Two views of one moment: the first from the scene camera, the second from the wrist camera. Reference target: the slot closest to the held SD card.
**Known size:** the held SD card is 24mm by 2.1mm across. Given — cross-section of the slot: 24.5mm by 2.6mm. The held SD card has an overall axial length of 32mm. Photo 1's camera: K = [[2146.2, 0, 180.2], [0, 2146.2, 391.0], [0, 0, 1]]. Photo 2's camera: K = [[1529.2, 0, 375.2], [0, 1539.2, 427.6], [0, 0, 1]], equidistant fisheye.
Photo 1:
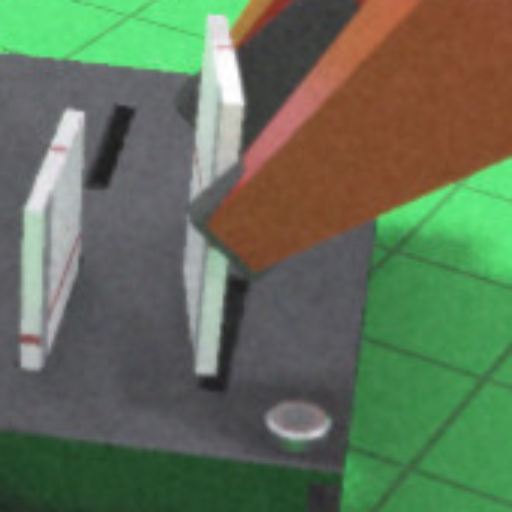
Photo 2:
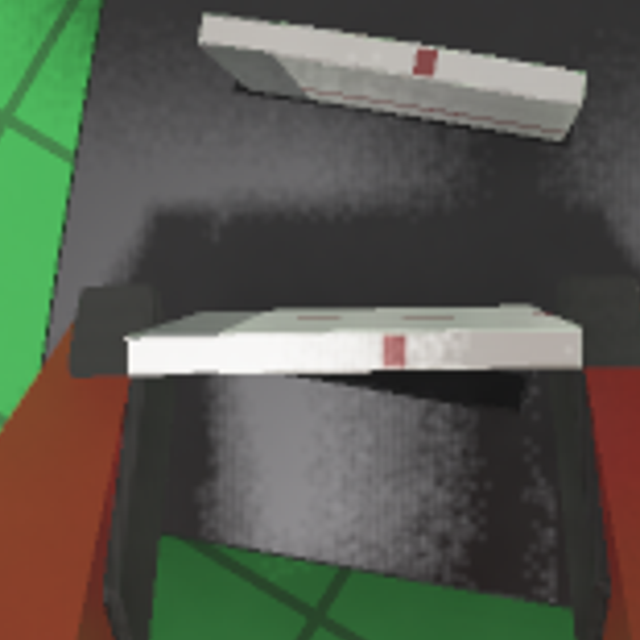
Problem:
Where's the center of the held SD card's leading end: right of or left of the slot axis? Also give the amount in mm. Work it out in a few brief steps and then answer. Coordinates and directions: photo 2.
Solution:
Leading end at x=365, y=323, slot at x=359, y=364
Gap along the axis ≈ 0.8 mm
Pushed straight in, it lands at x=366, y=322
Its miss has a component of 6.9 px right
Scale that way ≈ 13.53 px/mm
Offset = 6.9 / 13.53 = 0.5 mm
Answer: right, 0.5 mm
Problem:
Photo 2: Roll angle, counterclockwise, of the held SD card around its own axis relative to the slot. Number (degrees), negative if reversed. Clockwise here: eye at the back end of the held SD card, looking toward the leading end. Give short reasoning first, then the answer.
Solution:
Across its leading end, its midline runs from x=202, y=326 to x=529, y=320
Matched to the slot, that would run from x=204, y=295 to x=526, y=351
So it's rolled about 11° counterclockwise
Answer: +11
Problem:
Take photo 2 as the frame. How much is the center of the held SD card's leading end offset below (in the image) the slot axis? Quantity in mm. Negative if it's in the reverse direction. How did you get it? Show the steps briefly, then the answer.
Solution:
Leading end at x=365, y=323, slot at x=359, y=364
Gap along the axis ≈ 0.8 mm
Pushed straight in, it lands at x=366, y=322
Its miss has a component of 41.8 px up in the image
Scale that way ≈ 13.64 px/mm
Offset = 41.8 / 13.64 = 3.1 mm
Answer: -3.1
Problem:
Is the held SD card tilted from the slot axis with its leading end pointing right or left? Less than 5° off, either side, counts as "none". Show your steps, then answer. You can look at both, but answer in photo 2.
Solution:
Leading end at x=365, y=323
30 mm back along its center line: x=354, y=348
If it were straight, that would be at x=326, y=334
The difference has a component of 28.3 px right
At about 18.57 px/mm, that's 28.3 / 18.57 = 1.5 mm
Its back end leans asin(1.5 / 30) = 3° that way, so its leading end points left
Answer: none
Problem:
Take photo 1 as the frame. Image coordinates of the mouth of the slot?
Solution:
x=225, y=330
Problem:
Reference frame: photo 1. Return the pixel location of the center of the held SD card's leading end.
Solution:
x=198, y=321
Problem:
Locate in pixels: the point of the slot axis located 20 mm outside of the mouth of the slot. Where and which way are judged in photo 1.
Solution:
x=238, y=173
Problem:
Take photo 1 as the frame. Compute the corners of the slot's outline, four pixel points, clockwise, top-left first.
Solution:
x=227, y=274, x=249, y=277, x=223, y=390, x=200, y=387
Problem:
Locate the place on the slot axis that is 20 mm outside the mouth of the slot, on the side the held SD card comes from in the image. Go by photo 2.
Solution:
x=334, y=380
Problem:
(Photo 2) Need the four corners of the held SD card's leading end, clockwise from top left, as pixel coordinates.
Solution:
x=202, y=312, x=529, y=305, x=529, y=334, x=203, y=340
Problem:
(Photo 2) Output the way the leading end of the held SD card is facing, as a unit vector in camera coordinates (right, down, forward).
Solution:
[0.01, -0.11, 0.99]
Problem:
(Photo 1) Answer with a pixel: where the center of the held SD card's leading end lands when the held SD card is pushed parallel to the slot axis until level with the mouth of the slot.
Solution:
x=198, y=327
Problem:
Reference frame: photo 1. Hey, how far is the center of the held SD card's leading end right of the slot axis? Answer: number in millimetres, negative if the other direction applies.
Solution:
-3.1
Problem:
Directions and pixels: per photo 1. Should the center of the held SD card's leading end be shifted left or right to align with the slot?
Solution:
right
